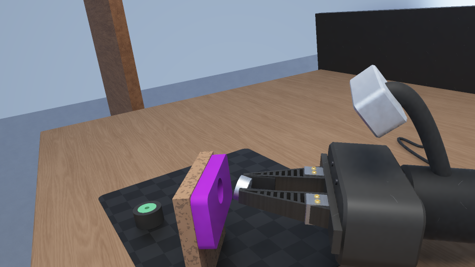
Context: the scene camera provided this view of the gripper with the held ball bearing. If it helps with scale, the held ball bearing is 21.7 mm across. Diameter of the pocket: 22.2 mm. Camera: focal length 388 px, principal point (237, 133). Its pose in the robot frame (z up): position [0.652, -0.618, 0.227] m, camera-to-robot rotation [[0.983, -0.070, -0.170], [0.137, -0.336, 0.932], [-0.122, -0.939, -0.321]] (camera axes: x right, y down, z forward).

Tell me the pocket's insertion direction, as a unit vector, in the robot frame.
[-1.00, 0.00, 0.00]
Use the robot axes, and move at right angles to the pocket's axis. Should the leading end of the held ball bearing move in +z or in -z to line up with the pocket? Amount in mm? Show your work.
Move down in the image ≈ 2.5 mm, along [0.00, -0.46, -0.89]
Move away from the camera ≈ 3.1 mm, along [0.00, 0.89, -0.46]
z: 2.5 × -0.89 + 3.1 × -0.46 = -3.7 mm
Final answer: 3.7 mm -z
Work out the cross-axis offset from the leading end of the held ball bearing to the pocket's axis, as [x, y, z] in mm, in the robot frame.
[0.0, 1.6, -3.6]
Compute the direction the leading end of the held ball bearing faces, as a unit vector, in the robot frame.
[-0.93, 0.17, 0.33]
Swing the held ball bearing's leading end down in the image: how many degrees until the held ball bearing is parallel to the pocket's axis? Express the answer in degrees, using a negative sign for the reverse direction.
+22
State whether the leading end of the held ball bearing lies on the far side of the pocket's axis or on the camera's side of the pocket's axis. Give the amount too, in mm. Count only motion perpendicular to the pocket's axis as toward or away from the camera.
Unclear from this view: somewhere between 9.0 mm to the camera's side and 7.0 mm to the far side. I'd look again from closer, or from another side.
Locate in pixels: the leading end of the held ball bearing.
(237, 187)
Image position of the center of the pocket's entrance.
(220, 190)
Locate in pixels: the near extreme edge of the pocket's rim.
(217, 190)
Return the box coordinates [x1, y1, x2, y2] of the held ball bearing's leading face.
[233, 175, 242, 198]
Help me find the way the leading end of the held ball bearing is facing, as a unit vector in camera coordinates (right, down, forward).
[-0.93, -0.31, 0.20]
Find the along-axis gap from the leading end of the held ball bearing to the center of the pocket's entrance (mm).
15.9
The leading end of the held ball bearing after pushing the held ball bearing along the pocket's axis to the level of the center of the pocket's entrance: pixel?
(219, 187)
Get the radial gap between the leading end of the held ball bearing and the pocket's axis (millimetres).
4.0
